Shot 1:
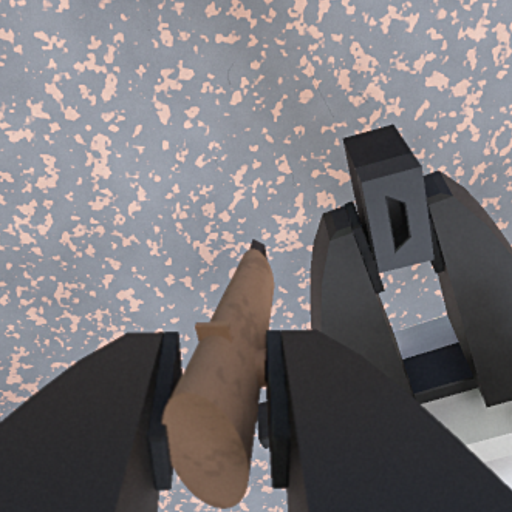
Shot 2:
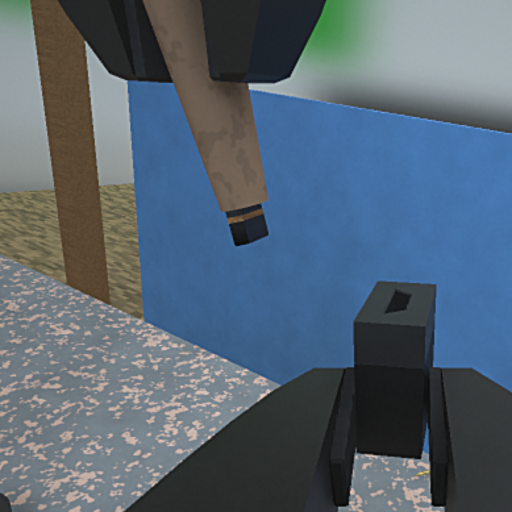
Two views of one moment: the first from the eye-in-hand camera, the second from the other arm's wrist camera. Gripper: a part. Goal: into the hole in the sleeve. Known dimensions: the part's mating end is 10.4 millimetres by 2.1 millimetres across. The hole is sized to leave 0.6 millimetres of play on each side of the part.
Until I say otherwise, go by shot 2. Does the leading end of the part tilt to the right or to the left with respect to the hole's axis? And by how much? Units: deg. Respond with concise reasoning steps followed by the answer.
Leading end at [254, 239]
30 mm back along its center line: [208, 67]
If it were straight, that would be at [238, 63]
The difference has a component of 32.2 px to the left
At about 6.18 px/mm, that's 32.2 / 6.18 = 5.2 mm
Its tail end leans asin(5.2 / 30) = 10° that way, so its leading end points to the right
So: right, 10°
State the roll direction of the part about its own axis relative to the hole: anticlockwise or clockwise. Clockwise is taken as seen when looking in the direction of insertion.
clockwise
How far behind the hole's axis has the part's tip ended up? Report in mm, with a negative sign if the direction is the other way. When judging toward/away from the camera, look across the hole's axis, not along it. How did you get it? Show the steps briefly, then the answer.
Shot 2: leading end at [254, 239], hole at [399, 301]
Shot 1: leading end at [262, 260], hole at [399, 222]
Let g be the gap along the axis, d the offset away from shot 2's camera, and s the offset to the right in shot 2
s ≈ -25.9 mm
In shot 2 it looks 11.2 mm out along the axis: 0.94 g + 0.34 d + 0.05 s = 11.2
In shot 1 it looks -5.2 mm out along the axis: 0.5 g - 0.86 d - 0.04 s = -5.2
Solving: g = 8.8 mm, d = 12.4 mm
So: 12.4
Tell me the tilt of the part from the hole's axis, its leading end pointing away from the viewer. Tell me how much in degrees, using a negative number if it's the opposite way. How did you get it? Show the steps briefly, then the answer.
If it were straight, the part would be seen about 77° from end-on
It's seen about 82° from end-on
Its tail end leans 82 - 77 = 5° away from the viewer, so its leading end points toward the viewer
So: -5
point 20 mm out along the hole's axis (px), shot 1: [424, 273]
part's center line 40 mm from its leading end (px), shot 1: [220, 405]
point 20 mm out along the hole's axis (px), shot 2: [400, 188]
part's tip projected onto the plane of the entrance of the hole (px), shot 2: [259, 284]
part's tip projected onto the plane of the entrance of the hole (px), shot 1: [261, 239]
